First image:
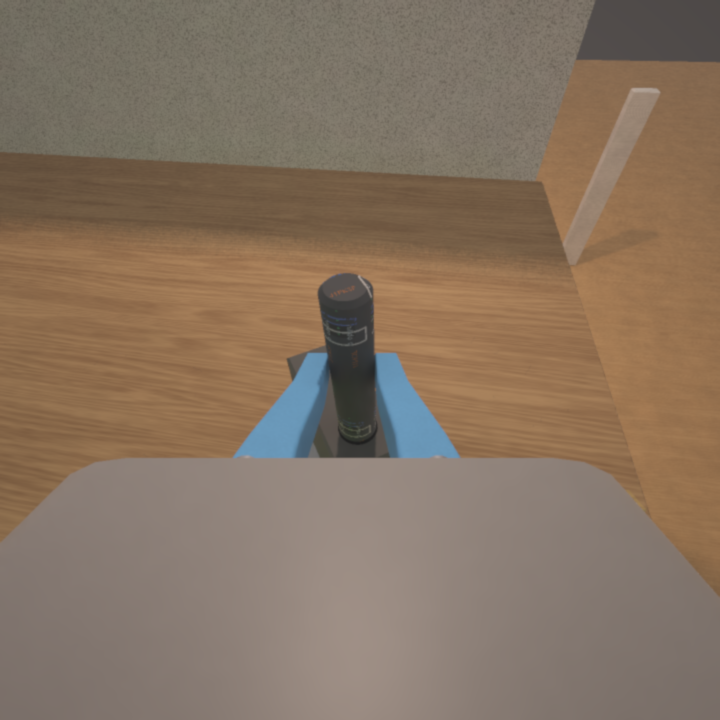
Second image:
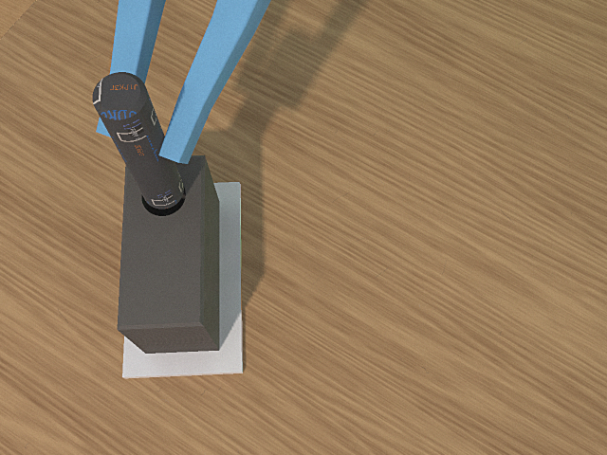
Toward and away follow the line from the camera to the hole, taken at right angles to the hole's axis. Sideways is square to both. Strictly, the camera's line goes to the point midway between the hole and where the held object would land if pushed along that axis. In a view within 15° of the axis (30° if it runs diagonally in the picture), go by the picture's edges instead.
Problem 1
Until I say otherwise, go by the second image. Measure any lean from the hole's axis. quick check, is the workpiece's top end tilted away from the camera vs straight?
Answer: no
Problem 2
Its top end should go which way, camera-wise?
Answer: Away from the camera.
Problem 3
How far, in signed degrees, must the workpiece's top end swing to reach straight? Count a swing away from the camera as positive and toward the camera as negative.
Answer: +2°
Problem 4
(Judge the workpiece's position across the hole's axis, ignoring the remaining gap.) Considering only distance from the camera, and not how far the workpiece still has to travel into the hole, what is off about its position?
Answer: It is too far from the camera
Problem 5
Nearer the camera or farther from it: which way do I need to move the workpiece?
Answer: Nearer the camera.
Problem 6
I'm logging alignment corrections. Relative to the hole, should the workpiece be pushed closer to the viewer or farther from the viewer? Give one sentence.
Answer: It should be pushed closer to the viewer.
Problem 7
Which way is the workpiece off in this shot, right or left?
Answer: It's off to the right.
